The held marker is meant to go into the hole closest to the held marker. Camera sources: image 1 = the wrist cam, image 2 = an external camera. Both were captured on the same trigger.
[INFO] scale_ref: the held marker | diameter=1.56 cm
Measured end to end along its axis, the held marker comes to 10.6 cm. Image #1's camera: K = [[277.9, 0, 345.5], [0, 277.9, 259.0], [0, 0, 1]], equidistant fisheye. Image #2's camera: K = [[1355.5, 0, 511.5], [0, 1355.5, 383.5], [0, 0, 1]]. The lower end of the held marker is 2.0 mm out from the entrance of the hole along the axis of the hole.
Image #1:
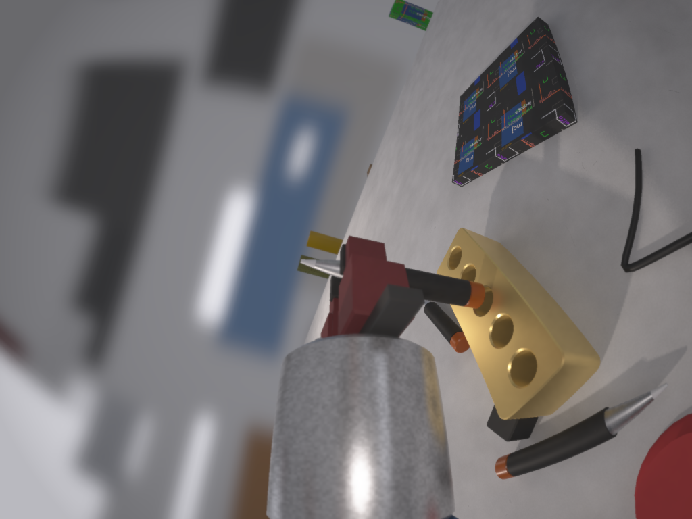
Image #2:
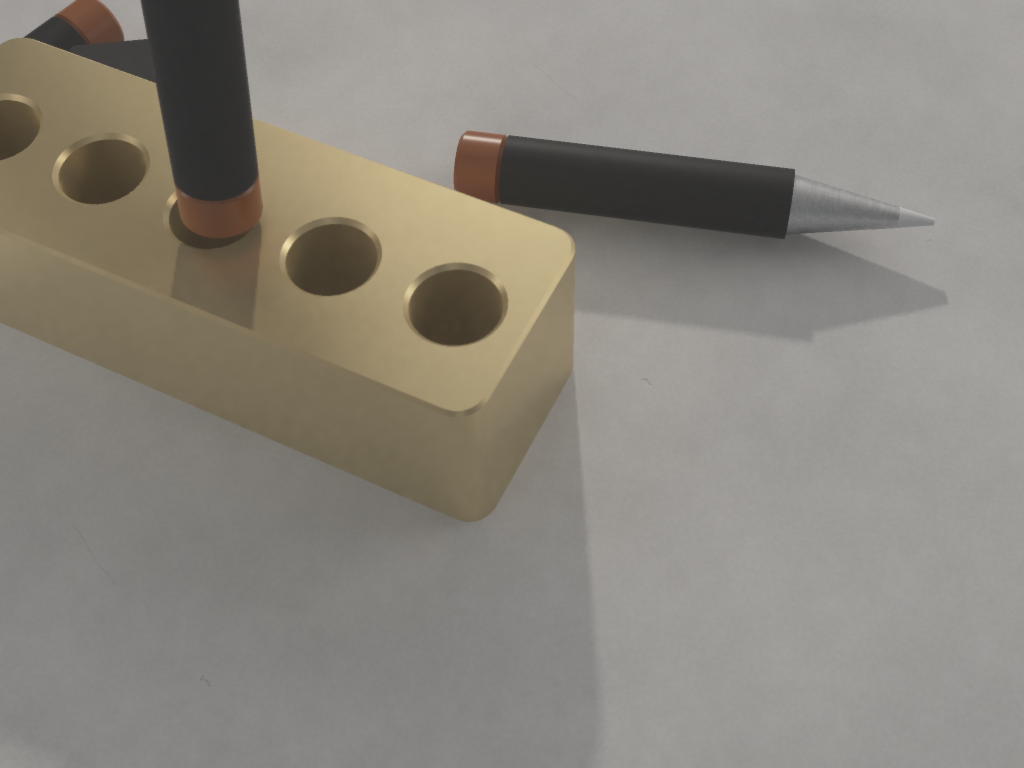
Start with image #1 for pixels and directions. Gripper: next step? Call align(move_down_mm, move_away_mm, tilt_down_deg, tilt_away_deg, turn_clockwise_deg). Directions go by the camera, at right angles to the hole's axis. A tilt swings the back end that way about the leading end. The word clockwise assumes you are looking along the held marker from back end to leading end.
align(2.2, -2.3, -4, -5, 0)
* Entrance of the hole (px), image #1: (482, 300)
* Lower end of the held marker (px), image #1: (479, 296)
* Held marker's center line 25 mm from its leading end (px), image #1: (443, 289)
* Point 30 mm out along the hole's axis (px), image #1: (442, 290)
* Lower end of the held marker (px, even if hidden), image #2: (221, 212)
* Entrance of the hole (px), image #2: (212, 210)
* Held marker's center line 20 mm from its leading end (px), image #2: (210, 133)
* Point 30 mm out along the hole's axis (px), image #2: (176, 97)
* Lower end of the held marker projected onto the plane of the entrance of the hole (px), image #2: (223, 219)
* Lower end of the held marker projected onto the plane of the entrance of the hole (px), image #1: (481, 296)
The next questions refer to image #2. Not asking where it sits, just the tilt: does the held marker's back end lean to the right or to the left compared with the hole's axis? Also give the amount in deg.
6° right
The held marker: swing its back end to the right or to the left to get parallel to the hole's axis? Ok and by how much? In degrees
6° left
